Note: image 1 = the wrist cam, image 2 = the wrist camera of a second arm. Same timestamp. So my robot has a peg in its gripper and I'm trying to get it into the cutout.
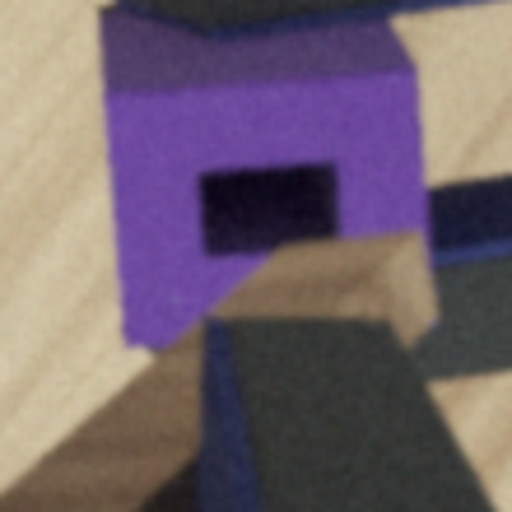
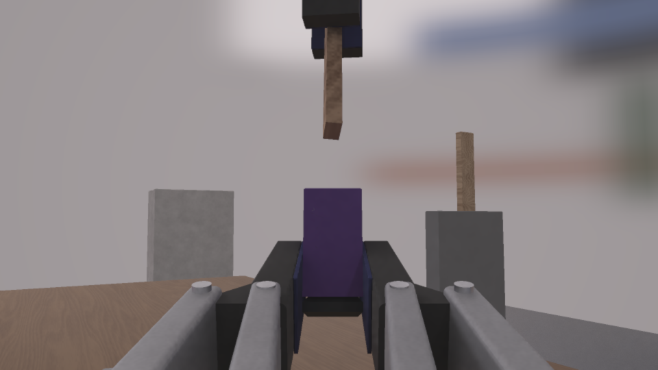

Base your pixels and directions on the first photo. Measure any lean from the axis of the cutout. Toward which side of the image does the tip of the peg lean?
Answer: Right
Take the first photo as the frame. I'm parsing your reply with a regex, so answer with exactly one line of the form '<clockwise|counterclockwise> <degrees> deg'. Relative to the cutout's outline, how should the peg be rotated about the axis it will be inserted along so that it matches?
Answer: clockwise 7 deg
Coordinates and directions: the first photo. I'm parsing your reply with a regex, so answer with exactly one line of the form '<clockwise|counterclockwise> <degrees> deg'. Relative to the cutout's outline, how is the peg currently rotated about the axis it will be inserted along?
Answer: counterclockwise 7 deg
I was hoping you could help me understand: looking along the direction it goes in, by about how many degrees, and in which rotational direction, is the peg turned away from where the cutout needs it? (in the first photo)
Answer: 7° counterclockwise
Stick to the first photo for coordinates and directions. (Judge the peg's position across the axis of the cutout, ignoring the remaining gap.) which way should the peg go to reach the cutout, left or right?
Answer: left
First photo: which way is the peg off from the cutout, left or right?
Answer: right
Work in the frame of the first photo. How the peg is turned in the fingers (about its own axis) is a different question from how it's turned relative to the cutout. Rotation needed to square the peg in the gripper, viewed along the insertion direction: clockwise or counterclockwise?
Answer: Clockwise
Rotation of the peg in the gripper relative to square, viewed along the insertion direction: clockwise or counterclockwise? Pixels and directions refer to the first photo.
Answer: Counterclockwise
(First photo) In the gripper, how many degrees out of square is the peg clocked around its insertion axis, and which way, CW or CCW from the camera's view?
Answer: 13° CCW
